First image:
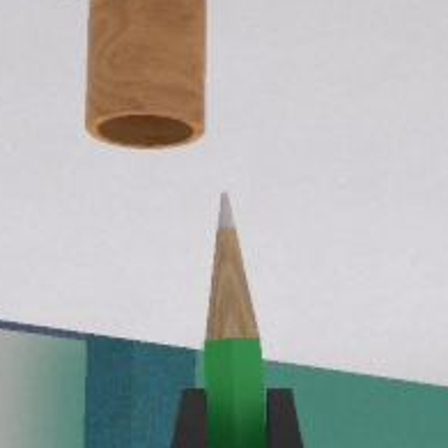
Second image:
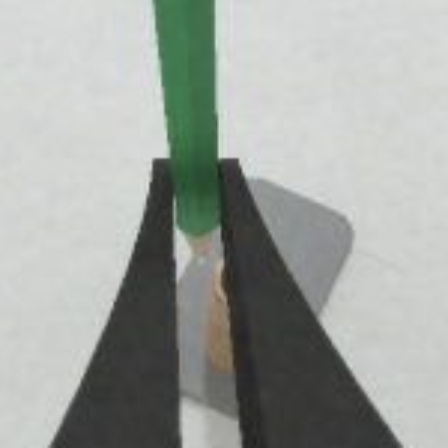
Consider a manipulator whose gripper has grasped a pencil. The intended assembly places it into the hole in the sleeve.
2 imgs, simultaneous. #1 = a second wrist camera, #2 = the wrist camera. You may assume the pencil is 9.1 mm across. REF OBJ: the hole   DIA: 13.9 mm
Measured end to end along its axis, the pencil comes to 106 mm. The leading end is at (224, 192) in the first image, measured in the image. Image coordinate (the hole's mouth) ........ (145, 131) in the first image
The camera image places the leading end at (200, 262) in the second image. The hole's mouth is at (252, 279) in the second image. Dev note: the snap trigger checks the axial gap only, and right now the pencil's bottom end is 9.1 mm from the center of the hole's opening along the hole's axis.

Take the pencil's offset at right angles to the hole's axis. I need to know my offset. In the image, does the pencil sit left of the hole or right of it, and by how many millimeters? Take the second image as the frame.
Left of it, 11.3 mm
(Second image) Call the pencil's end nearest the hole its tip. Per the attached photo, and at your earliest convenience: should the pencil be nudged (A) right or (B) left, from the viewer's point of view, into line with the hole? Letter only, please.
A
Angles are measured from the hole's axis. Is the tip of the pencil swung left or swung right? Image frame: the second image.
It's swung right.
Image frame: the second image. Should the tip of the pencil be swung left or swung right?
It should be swung left.
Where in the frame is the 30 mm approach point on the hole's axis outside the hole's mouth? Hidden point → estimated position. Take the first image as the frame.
(141, 338)
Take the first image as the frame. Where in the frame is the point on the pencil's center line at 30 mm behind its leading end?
(235, 403)
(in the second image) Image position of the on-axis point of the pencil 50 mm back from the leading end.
(192, 138)
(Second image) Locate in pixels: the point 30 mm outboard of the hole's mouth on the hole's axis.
(265, 218)
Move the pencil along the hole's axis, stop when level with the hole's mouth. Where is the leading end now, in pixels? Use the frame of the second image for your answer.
(199, 279)
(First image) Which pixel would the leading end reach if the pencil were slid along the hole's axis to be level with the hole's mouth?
(224, 131)
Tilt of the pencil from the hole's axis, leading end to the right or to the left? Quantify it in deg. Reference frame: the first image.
left, 3 degrees
